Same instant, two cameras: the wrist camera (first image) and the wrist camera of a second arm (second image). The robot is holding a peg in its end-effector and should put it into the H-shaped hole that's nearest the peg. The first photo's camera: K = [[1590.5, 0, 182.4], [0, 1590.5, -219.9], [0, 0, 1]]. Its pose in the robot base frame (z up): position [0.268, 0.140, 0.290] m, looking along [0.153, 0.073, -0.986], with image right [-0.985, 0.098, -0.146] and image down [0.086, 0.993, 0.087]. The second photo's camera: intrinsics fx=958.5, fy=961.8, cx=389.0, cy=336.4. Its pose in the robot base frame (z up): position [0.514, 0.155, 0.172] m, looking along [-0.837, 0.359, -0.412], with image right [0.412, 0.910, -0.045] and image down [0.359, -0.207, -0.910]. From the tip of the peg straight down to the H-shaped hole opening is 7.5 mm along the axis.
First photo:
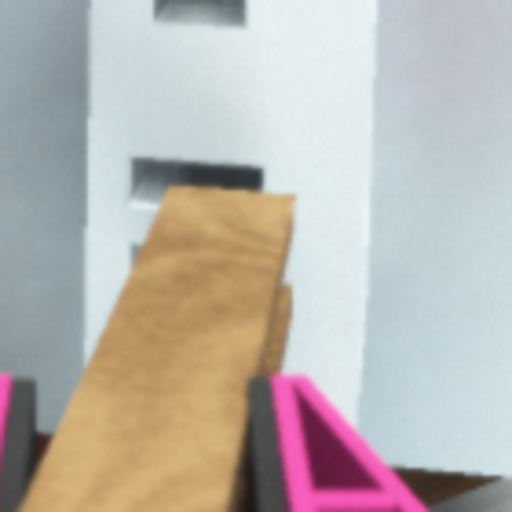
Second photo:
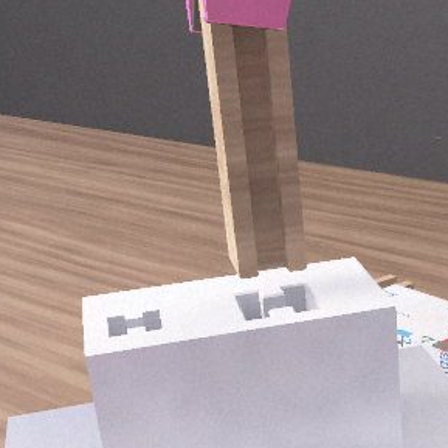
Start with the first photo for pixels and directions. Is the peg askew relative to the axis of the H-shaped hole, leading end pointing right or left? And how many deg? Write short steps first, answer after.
Leading end at (230, 250)
50 mm back along its center line: (171, 443)
If it were straight, that would be at (171, 443)
The difference has a component of 0.0 px left
At about 10.34 px/mm, that's 0.0 / 10.34 = 0.0 mm
Its tail end leans asin(0.0 / 50) = 0° that way
Final answer: 0 degrees

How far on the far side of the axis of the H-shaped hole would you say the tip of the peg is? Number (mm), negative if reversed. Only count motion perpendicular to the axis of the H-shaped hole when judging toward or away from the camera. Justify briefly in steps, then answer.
The first photo: leading end at (230, 250), H-shaped hole at (194, 229)
The second photo: leading end at (267, 264), H-shaped hole at (276, 300)
Let g be the gap along the axis, d the offset away from the first photo's camera, and s the offset to the right in the first photo
s ≈ 5.3 mm
In the first photo it looks 0.7 mm out along the axis: 0.38 g + 0.93 d - 0.03 s = 0.7
In the second photo it looks 9.0 mm out along the axis: 0.93 g - 0.05 d + 0.37 s = 9.0
Solving: g = 7.5 mm, d = -2.1 mm
Final answer: -2.1

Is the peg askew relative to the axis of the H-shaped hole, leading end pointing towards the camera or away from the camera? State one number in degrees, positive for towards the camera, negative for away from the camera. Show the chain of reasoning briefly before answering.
Leading end at (230, 250)
50 mm back along its center line: (171, 443)
If it were straight, that would be at (171, 443)
The difference has a component of 0.0 px away from the camera
At about 9.64 px/mm, that's 0.0 / 9.64 = 0.0 mm
Its tail end leans asin(0.0 / 50) = 0° that way
Final answer: 0

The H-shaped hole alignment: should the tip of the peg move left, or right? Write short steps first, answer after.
Leading end at (230, 250), H-shaped hole at (194, 229)
Gap along the axis ≈ 7.5 mm
Pushed straight in, it lands at (237, 228)
Its miss has a component of 40.1 px right
Scale that way ≈ 7.54 px/mm
Offset = 40.1 / 7.54 = 5.3 mm
Final answer: Left
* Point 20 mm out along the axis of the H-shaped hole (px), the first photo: (171, 289)
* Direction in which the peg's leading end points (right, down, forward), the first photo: [0.15, -0.09, 0.99]
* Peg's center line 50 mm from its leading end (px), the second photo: (245, 54)
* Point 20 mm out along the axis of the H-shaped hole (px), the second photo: (269, 221)
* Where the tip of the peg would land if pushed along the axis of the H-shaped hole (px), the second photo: (270, 293)

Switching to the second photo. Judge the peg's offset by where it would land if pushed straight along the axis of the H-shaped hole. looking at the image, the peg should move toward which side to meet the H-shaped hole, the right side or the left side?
the right side
